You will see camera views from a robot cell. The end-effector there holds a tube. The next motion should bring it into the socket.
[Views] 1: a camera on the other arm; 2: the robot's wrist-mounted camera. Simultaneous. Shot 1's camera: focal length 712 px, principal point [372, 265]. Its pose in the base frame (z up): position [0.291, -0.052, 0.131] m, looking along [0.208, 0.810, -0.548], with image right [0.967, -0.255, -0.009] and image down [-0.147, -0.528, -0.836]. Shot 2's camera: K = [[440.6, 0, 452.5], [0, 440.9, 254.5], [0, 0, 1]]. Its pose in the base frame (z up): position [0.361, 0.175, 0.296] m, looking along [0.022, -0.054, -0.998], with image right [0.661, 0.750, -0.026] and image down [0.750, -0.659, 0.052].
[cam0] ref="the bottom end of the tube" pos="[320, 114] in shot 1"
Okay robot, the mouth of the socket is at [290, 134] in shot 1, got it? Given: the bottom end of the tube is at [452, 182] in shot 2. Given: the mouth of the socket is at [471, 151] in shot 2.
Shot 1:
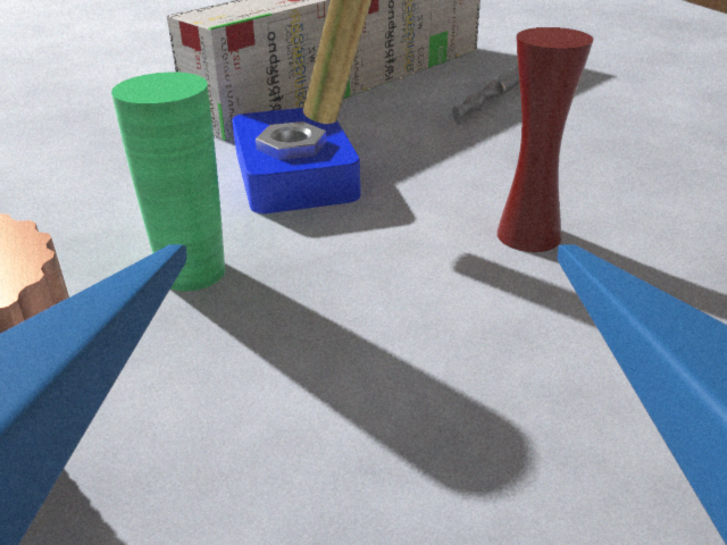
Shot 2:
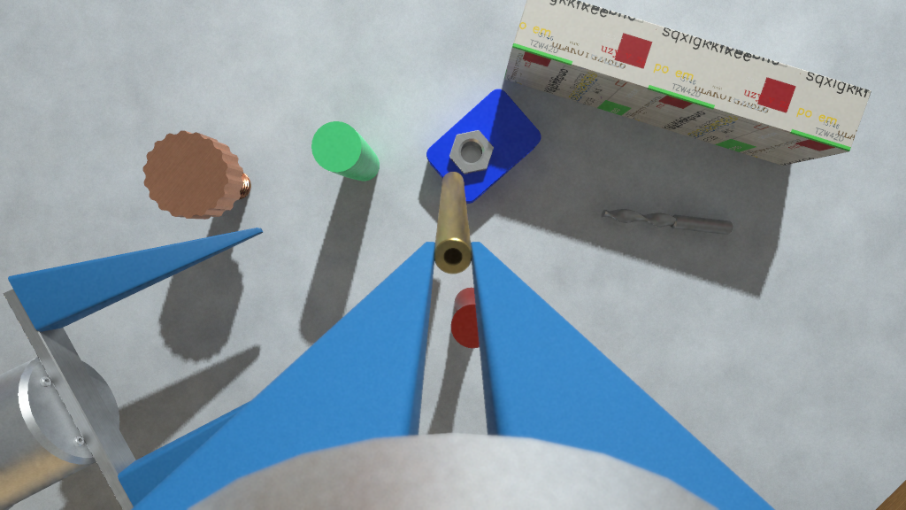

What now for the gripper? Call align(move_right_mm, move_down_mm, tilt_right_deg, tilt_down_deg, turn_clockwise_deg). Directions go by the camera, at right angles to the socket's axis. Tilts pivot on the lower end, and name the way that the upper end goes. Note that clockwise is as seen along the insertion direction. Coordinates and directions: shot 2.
align(11.0, -20.6, -1, -18, 0)
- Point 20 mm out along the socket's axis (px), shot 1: [287, 84]
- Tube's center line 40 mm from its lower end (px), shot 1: [349, 7]
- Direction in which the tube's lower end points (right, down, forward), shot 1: [-0.28, 0.73, 0.62]
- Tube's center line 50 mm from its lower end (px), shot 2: [452, 203]
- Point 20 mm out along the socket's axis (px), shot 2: [472, 145]
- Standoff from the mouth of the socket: 15.6 mm
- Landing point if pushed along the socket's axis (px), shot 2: [453, 185]
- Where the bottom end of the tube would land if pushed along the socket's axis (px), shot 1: [322, 154]
